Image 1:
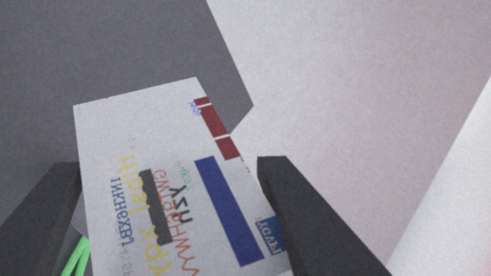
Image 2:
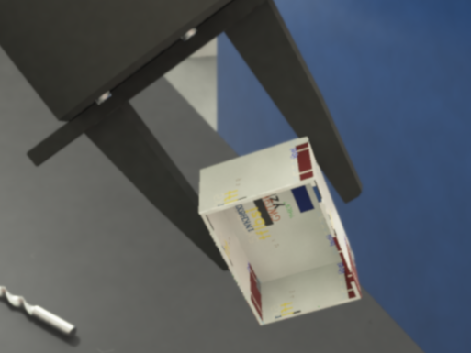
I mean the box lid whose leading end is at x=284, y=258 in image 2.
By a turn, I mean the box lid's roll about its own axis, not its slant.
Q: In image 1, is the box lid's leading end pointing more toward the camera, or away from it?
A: away
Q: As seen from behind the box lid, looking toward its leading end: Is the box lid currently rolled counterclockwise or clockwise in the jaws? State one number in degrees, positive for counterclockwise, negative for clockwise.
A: 17
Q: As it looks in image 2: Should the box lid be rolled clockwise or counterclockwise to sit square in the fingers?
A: counterclockwise
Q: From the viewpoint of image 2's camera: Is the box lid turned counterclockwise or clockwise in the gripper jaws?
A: clockwise
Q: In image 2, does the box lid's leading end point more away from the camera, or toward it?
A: toward
